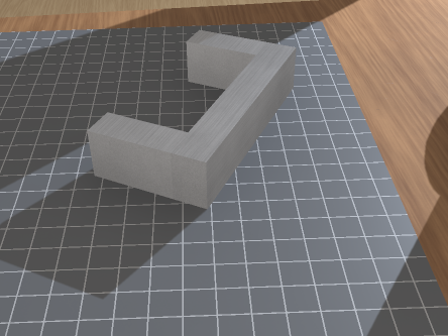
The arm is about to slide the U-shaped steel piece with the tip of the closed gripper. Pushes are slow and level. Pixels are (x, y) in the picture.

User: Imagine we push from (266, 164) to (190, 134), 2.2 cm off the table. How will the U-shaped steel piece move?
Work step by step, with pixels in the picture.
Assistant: In the picture, it goes mostly left.
The center of mass is at (218, 110). Projected to the push's height, it's at (218, 97).
The push's line passes below the center of mass.
Pushing left, below the center of mass, turns it clockwise.
Answer: It slides, and turns clockwise by about 20° (seen from above).
